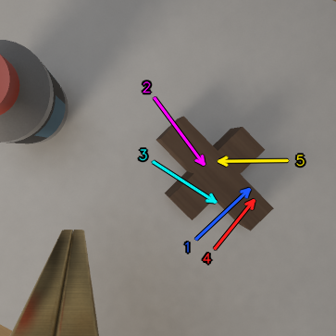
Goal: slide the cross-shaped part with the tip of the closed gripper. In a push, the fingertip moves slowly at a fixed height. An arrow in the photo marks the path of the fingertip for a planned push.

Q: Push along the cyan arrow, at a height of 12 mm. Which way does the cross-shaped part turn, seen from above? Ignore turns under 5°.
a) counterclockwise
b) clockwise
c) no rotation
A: a
